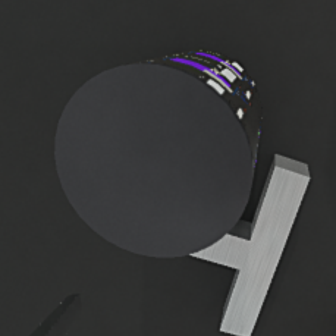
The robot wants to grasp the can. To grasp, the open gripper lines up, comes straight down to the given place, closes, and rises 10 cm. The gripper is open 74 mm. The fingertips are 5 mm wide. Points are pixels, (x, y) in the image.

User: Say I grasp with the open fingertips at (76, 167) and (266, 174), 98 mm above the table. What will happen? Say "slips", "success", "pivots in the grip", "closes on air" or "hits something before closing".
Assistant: success
